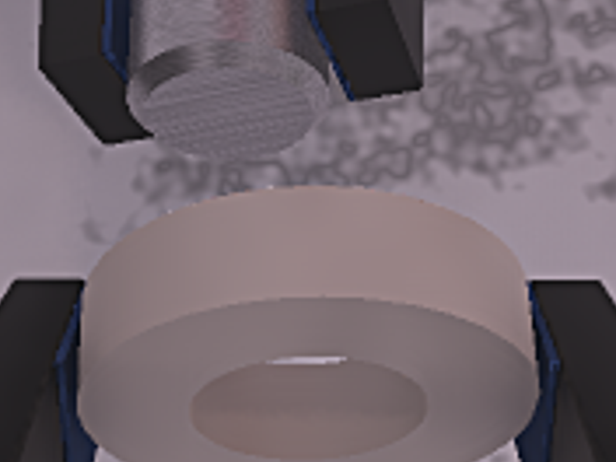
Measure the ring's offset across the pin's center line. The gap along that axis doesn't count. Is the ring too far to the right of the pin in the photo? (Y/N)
Y

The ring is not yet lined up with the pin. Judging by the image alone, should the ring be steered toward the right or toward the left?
Toward the left

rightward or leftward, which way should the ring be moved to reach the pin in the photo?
leftward

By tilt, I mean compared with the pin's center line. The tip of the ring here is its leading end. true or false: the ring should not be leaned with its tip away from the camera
true

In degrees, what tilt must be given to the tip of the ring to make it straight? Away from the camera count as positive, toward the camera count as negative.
-5°

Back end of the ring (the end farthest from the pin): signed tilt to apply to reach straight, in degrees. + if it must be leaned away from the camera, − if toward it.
5°
